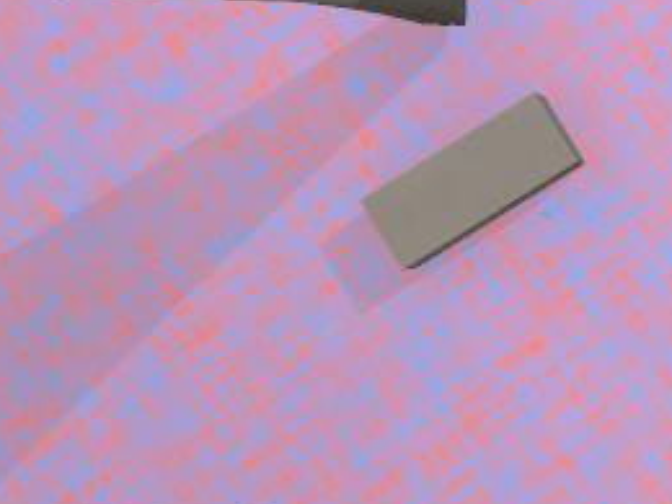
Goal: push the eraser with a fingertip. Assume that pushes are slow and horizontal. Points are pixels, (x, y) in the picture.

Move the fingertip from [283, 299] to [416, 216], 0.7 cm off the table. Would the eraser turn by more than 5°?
No.
